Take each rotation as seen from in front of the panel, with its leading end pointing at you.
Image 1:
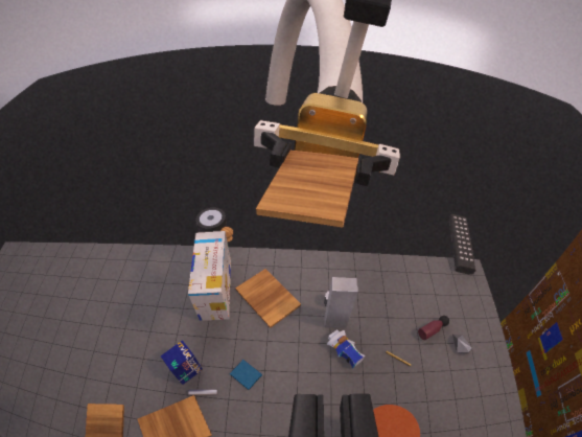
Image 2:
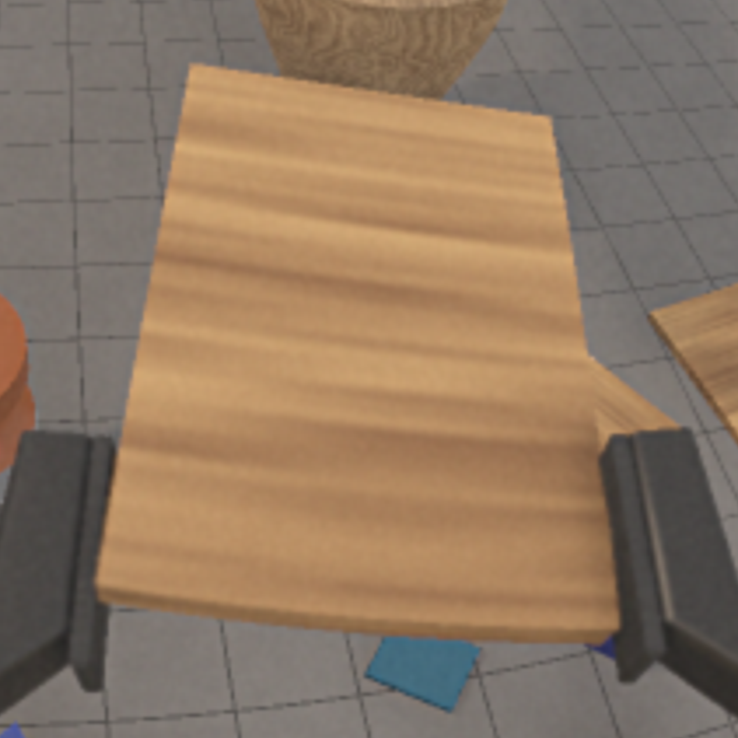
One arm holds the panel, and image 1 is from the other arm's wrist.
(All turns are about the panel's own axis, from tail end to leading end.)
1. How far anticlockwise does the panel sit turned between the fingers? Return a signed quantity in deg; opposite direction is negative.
8
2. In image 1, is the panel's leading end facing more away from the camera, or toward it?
Toward
